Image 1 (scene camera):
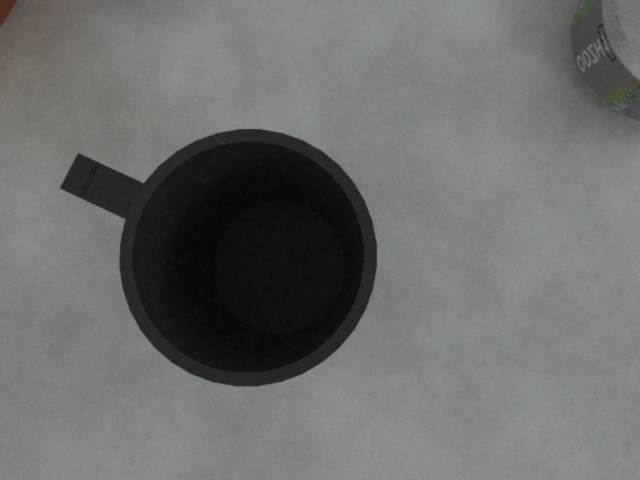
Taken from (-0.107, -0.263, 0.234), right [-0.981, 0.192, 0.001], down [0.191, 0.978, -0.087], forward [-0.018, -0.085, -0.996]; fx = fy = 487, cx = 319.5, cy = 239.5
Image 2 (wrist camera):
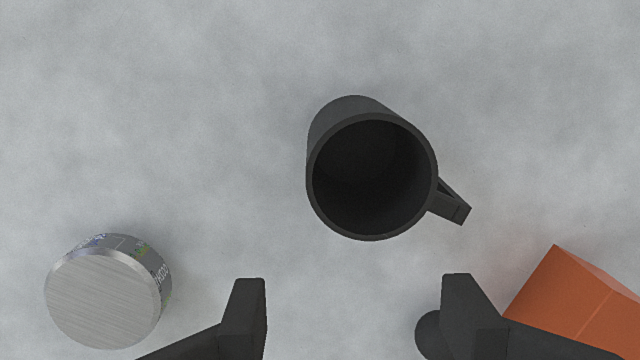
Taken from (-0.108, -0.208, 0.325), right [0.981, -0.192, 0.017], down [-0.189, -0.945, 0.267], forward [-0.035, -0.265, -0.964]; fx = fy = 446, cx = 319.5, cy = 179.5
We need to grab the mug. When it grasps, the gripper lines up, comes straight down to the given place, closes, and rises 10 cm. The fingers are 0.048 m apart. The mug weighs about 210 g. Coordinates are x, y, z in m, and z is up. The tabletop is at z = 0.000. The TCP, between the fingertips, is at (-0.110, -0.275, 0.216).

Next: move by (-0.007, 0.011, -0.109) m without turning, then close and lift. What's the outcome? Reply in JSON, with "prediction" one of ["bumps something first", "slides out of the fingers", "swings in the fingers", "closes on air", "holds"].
{"prediction": "closes on air"}
